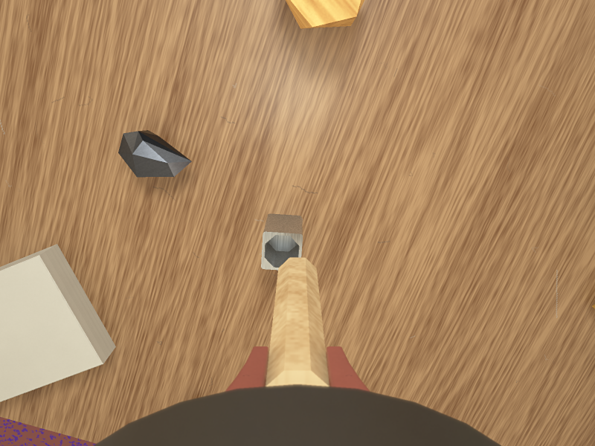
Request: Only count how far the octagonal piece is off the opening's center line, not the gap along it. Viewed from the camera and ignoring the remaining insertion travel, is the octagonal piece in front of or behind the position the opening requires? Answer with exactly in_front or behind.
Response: in_front
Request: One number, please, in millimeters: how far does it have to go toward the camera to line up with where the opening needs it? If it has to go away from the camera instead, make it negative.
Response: -0.9 mm
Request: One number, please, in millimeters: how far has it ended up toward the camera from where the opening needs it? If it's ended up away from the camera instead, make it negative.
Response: +0.9 mm
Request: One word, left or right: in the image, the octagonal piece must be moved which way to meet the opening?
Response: left
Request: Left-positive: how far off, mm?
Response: -7.4 mm
